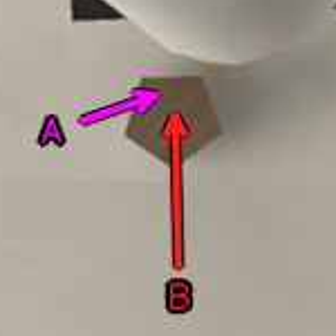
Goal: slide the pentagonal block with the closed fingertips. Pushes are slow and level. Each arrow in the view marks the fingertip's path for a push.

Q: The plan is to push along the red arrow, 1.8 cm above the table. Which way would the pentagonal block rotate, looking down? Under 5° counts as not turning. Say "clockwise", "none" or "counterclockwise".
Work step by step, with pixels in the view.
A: The push goes from [178, 266] to [175, 116].
In the view, it goes mostly up.
The center of mass is at [174, 118].
The push's line passes through the center of mass.
Pushing up, through the center of mass, slides it with almost no turn.
Answer: none
